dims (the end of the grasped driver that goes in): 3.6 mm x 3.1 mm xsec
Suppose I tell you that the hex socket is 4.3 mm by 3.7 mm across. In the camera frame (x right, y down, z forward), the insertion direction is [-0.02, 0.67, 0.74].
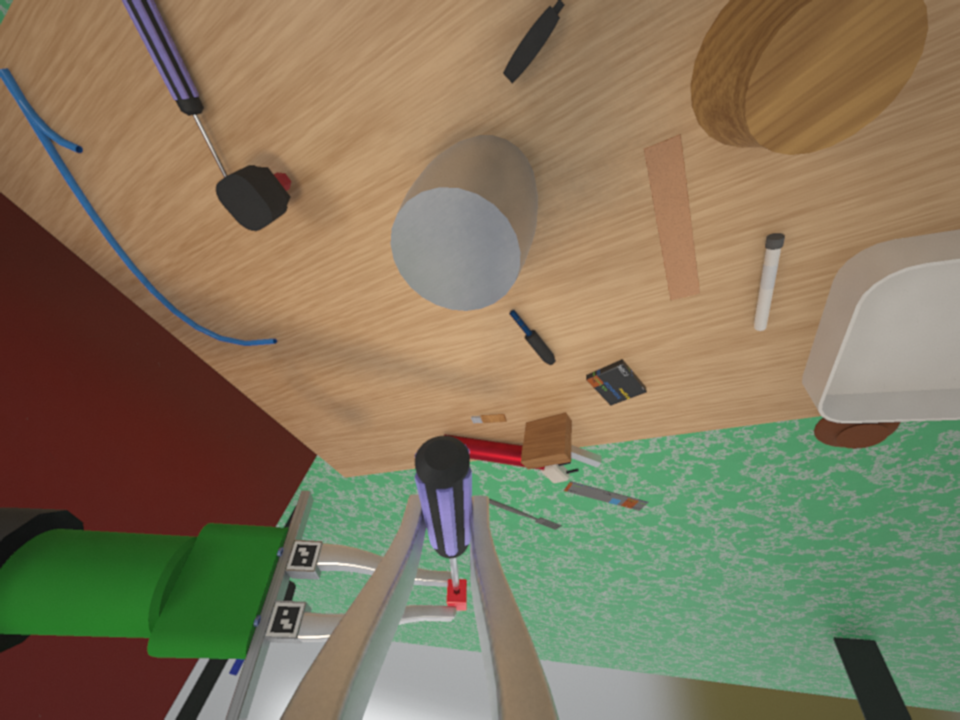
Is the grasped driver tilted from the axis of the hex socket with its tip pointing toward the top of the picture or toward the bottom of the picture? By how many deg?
0°

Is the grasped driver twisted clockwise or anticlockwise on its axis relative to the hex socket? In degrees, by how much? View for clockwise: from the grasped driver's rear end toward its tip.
Can't tell exactly from this view: somewhere between 34° clockwise and 4° anticlockwise. A closer look or another angle would help.

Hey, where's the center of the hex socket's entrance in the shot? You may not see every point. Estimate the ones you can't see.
(456, 590)

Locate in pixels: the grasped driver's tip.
(456, 587)

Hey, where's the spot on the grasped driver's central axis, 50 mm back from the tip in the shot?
(453, 562)

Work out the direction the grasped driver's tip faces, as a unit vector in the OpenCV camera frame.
[-0.02, 0.67, 0.74]

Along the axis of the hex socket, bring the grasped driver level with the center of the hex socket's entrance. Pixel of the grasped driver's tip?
(456, 590)

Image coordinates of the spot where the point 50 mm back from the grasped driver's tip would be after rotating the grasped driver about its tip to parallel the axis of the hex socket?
(453, 562)
